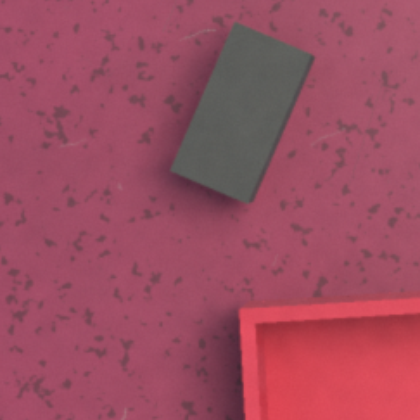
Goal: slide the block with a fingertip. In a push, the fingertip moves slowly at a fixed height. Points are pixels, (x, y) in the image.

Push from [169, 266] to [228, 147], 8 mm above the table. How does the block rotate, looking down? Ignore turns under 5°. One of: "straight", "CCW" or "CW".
straight
